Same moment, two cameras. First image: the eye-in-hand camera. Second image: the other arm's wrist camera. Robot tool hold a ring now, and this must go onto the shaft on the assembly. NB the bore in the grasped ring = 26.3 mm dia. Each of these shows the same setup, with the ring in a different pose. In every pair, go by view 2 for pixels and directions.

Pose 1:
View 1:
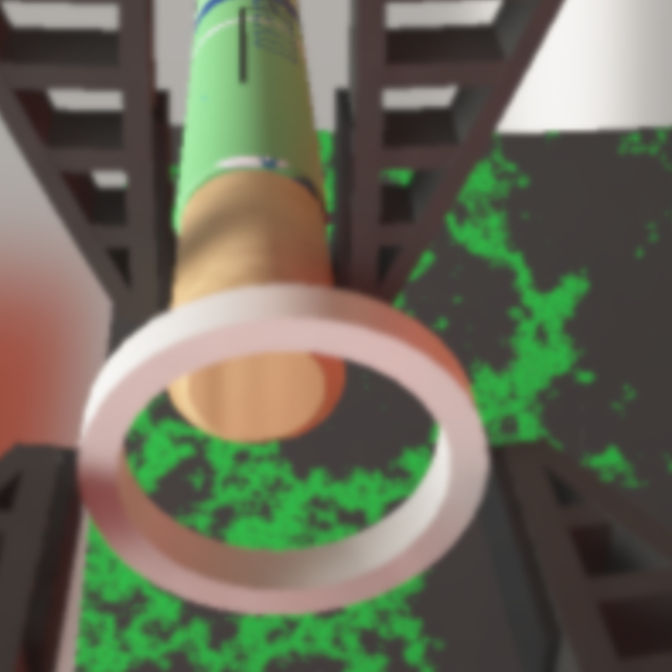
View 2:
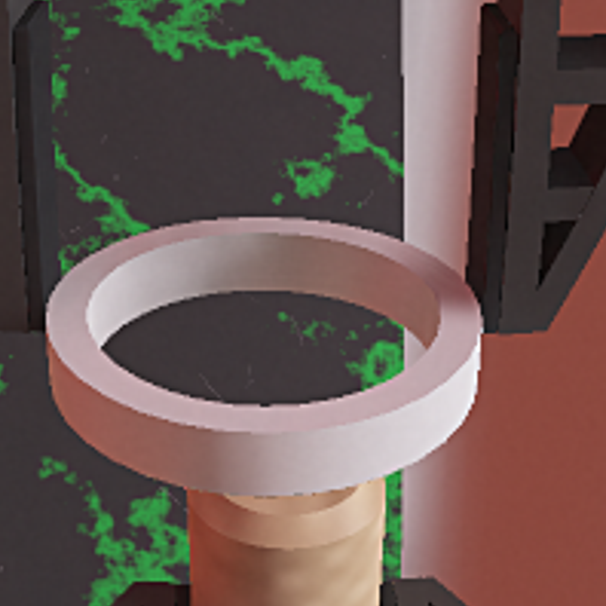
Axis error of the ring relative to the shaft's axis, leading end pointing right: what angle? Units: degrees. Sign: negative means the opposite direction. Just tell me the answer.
0.0
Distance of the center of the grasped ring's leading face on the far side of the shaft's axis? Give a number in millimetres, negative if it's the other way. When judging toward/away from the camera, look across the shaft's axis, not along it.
-2.7
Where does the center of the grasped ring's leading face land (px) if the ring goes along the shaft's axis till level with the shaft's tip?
(263,488)

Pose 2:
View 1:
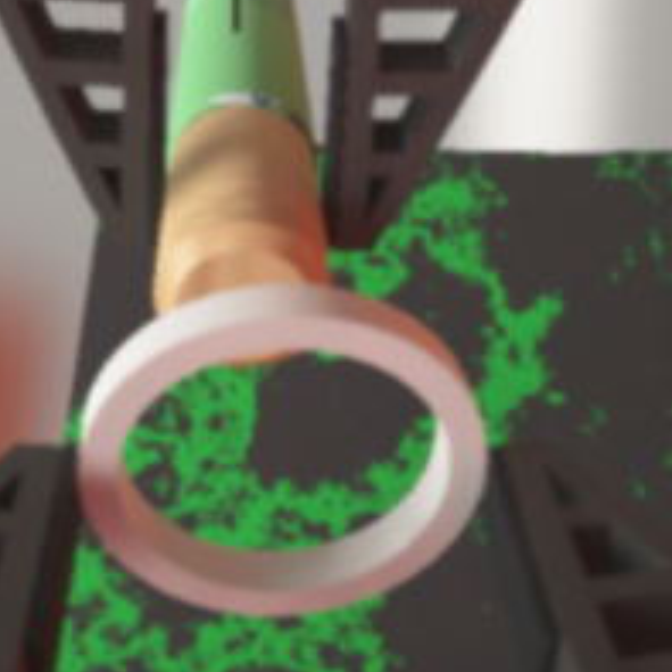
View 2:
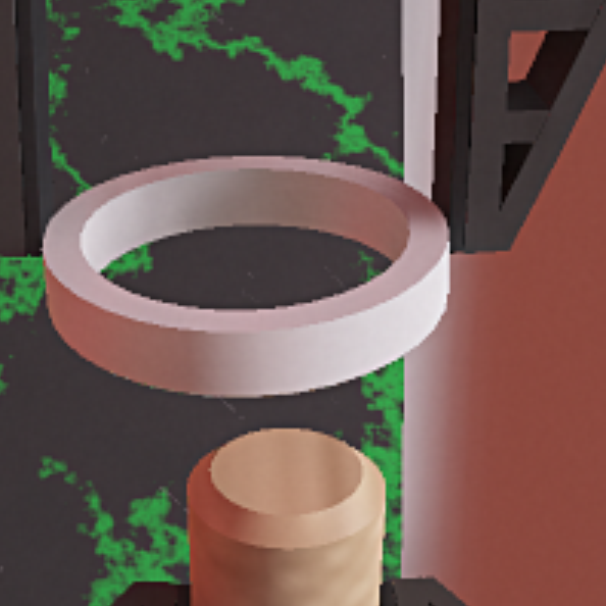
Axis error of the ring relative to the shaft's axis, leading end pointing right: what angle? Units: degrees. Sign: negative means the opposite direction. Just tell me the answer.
2.1
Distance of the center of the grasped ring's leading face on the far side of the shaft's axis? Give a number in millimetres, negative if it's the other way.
5.1
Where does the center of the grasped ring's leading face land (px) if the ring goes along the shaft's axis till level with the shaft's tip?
(248,435)
